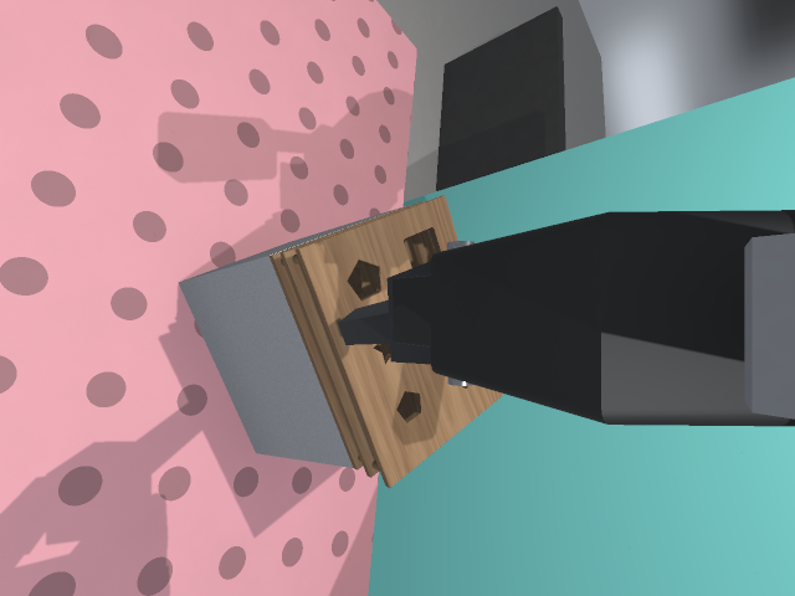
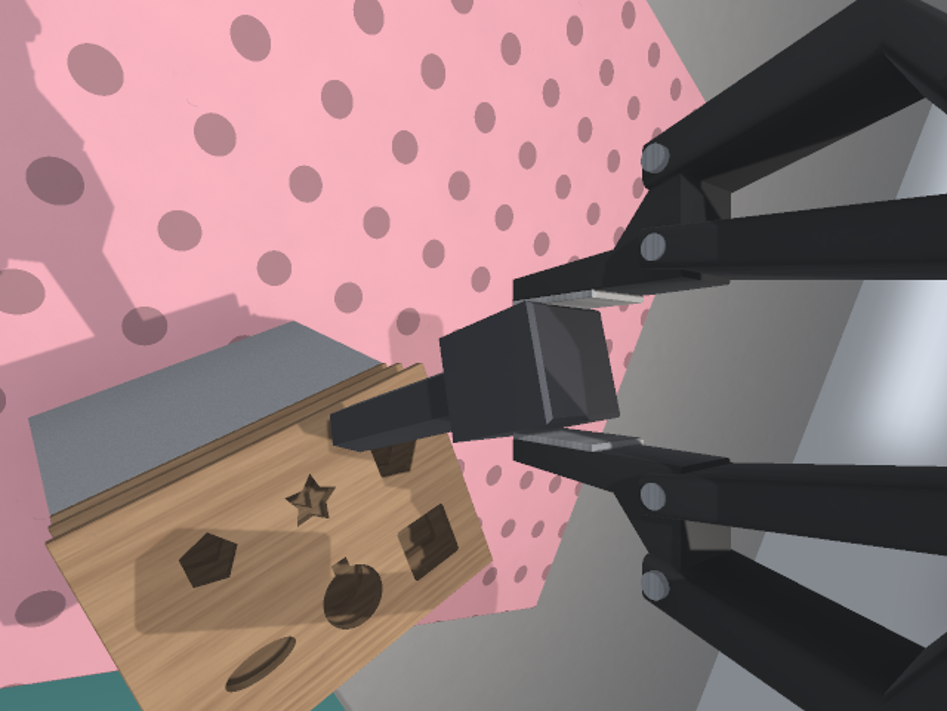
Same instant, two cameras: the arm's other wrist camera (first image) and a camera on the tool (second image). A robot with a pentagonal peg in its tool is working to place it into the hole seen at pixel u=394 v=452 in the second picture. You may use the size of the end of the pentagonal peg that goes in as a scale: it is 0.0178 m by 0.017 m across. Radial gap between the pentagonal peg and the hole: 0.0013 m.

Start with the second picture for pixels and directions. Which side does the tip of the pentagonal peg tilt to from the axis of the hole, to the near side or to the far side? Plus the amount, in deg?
Near side, 1°
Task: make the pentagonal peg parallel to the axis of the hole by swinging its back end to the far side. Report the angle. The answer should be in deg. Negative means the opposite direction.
-1
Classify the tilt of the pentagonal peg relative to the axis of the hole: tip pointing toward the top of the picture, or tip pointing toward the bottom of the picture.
Down
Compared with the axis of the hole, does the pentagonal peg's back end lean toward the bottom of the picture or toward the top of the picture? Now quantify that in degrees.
Up, 14°
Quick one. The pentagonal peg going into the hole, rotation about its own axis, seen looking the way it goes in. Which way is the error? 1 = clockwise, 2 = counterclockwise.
1
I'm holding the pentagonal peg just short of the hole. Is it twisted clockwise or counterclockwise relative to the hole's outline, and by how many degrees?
Clockwise, 23 degrees.
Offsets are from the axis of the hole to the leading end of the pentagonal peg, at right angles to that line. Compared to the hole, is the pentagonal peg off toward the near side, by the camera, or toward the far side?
Toward the near side, 26.6 mm.
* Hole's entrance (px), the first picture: [366, 280]
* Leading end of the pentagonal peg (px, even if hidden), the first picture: [355, 328]
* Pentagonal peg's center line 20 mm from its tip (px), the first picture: [369, 326]
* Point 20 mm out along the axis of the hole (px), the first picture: [388, 278]
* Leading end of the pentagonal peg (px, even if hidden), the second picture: [349, 428]
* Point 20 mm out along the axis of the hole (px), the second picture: [420, 459]
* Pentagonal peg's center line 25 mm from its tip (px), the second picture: [386, 417]
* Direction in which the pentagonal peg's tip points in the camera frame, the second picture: [-0.65, 0.23, 0.72]
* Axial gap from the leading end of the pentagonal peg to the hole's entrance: 10.0 mm
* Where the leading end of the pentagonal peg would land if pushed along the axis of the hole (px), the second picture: [338, 426]
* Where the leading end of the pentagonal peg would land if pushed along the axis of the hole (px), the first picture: [344, 327]
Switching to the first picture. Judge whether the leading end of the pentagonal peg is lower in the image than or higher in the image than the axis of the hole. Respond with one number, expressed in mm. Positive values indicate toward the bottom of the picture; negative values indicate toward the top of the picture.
23.8
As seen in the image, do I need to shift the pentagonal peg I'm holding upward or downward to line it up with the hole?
upward
